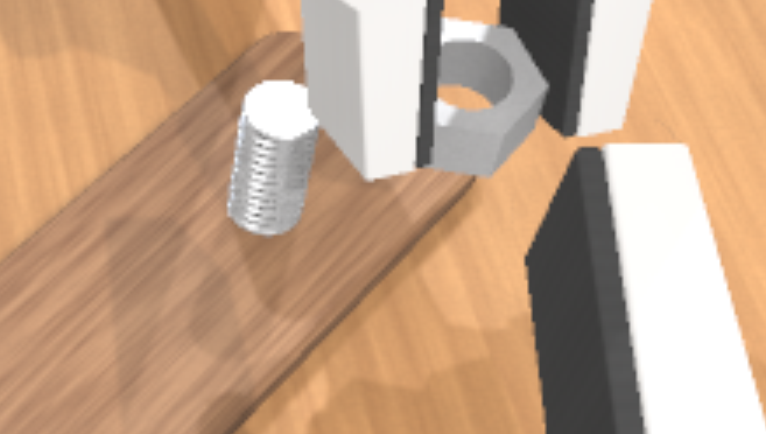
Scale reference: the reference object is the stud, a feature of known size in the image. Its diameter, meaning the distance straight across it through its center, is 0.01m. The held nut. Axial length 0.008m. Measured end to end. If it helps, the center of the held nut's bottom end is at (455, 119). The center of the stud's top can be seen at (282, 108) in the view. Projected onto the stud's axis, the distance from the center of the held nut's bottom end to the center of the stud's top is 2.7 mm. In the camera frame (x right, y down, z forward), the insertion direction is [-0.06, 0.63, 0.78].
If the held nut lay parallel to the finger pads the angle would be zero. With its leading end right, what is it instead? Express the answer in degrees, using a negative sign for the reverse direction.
4
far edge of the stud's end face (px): (290, 80)
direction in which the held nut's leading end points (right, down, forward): [-0.03, 0.57, 0.82]
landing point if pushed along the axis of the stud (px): (450, 134)
